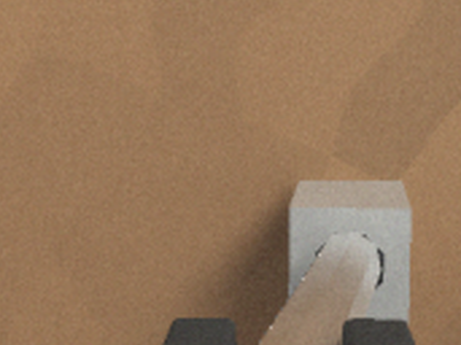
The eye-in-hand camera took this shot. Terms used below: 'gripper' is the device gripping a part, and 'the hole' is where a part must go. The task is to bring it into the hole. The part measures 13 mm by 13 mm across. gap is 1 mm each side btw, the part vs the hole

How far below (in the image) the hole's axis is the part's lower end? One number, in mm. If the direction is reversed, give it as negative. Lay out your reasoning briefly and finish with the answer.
Leading end at (349,262), hole at (349,267)
Gap along the axis ≈ 2.4 mm
Pushed straight in, it lands at (349,259)
Its miss has a component of 7.6 px toward the top of the picture
Scale that way ≈ 4.46 px/mm
Offset = 7.6 / 4.46 = 1.7 mm
Answer: -1.7
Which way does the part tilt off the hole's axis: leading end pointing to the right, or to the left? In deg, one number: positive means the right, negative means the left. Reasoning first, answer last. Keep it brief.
Leading end at (349,262)
50 mm back along its center line: (318,323)
If it were straight, that would be at (347,326)
The difference has a component of 29.2 px to the left
At about 5.92 px/mm, that's 29.2 / 5.92 = 4.9 mm
Its rear end leans asin(4.9 / 50) = 6° that way, so its leading end points to the right
Answer: +6
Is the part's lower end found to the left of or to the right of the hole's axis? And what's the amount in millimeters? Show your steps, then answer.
Leading end at (349,262), hole at (349,267)
Gap along the axis ≈ 2.4 mm
Pushed straight in, it lands at (349,259)
Its miss has a component of 0.1 px to the right
Scale that way ≈ 4.57 px/mm
Offset = 0.1 / 4.57 = 0.0 mm
Answer: 0.0 mm
